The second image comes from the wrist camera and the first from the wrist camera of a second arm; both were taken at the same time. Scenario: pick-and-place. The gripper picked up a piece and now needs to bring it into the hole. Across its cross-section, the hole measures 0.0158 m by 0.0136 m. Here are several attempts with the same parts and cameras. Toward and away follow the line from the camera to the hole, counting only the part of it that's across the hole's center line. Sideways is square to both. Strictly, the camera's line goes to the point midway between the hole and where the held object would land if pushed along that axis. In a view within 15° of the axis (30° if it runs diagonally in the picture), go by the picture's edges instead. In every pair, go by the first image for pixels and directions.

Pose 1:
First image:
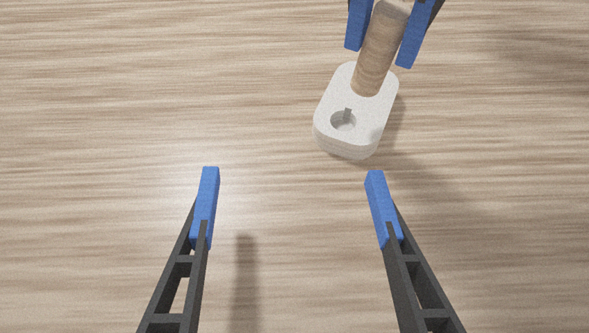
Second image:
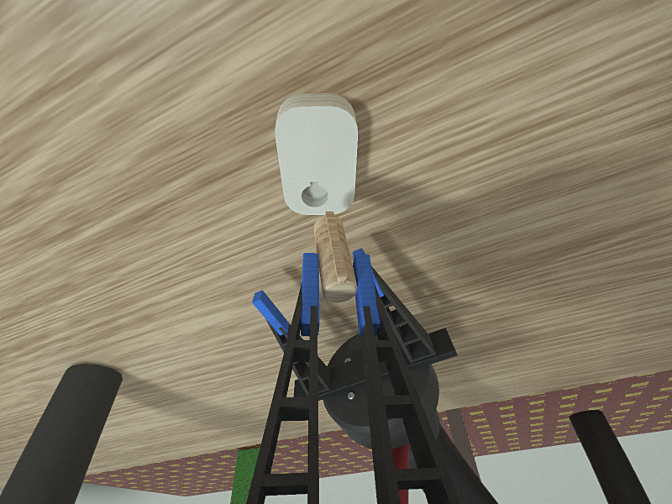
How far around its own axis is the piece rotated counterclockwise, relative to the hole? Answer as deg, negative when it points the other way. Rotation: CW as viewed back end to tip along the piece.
-5
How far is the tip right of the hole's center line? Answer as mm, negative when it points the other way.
6.3
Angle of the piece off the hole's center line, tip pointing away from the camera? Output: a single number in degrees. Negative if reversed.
0
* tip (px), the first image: (364, 87)
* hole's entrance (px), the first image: (343, 120)

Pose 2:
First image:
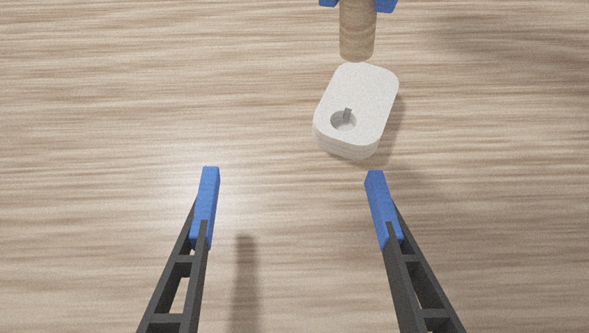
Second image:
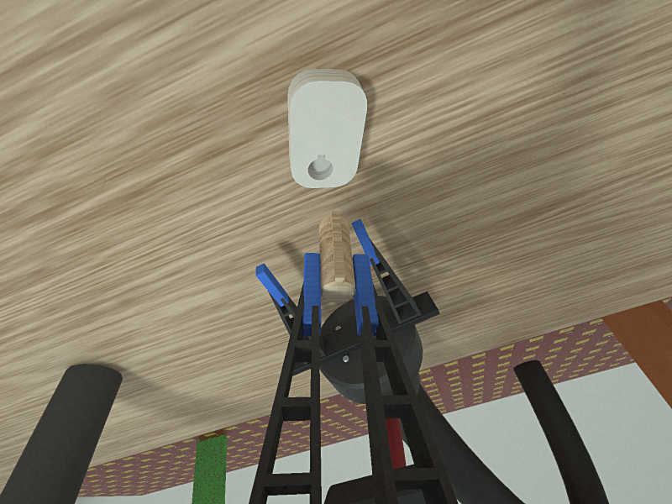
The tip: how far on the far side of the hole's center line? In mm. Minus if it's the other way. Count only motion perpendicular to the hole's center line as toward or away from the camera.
0.0
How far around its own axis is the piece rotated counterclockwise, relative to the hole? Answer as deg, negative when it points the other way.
0
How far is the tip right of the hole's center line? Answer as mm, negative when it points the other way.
0.0
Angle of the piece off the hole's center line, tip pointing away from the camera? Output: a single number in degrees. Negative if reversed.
-4
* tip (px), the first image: (356, 53)
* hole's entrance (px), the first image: (343, 120)

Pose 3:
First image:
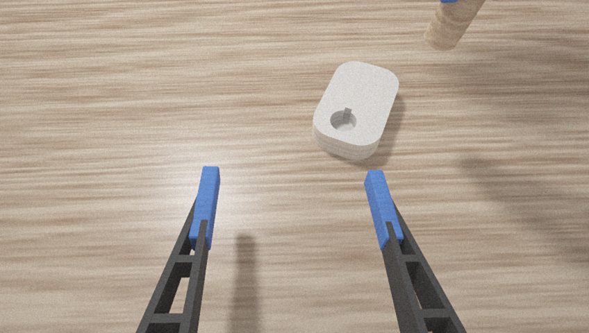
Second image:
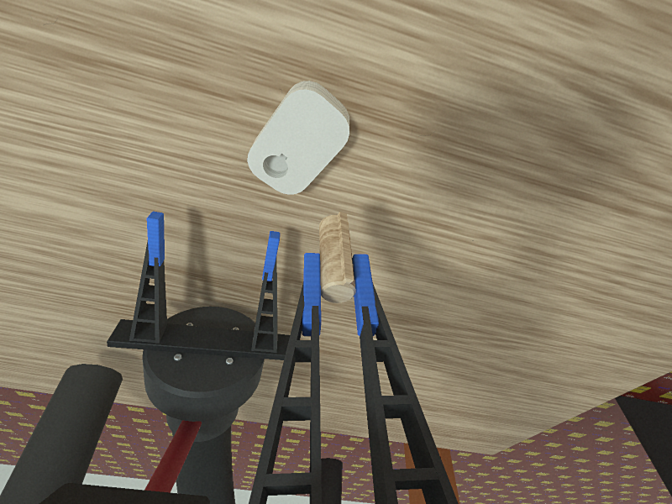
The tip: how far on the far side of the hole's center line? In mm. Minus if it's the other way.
17.0
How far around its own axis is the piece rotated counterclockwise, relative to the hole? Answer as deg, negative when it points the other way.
12
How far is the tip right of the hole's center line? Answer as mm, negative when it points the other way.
29.4
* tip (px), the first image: (439, 40)
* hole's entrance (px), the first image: (343, 120)

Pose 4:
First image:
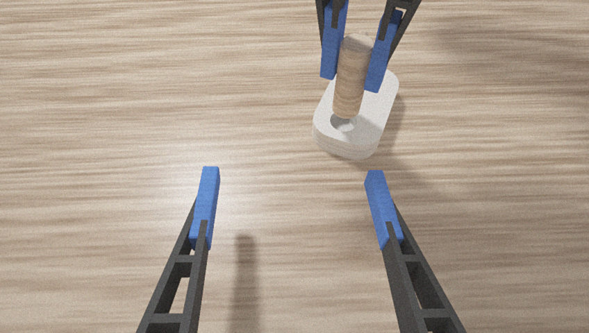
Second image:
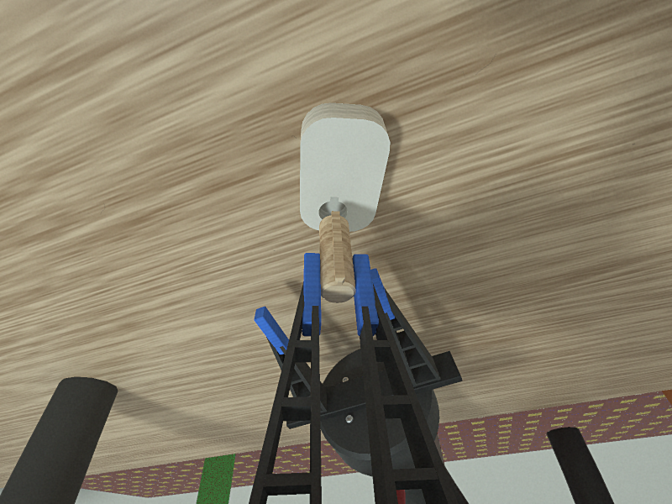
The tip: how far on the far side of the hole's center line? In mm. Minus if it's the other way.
0.0
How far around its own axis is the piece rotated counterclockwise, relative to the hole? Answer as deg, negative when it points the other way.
0
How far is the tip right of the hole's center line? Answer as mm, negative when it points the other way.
0.0
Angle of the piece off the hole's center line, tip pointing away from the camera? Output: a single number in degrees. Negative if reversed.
0
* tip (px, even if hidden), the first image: (345, 109)
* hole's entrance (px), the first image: (343, 120)
